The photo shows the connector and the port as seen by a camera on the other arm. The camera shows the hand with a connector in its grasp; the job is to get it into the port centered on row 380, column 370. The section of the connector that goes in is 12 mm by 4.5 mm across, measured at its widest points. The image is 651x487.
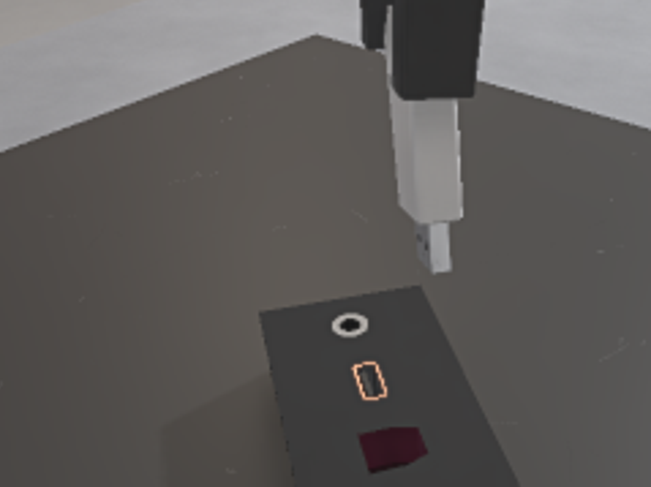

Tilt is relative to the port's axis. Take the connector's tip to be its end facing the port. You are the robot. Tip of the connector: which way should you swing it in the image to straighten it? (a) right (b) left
b

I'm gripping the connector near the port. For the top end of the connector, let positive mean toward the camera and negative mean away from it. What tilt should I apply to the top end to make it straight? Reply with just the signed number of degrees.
15

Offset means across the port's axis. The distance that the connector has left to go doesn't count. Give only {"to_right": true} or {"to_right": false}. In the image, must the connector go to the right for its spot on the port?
{"to_right": false}

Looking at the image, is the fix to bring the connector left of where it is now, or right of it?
The fix is to bring it left.

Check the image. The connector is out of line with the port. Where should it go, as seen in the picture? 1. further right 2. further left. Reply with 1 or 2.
2
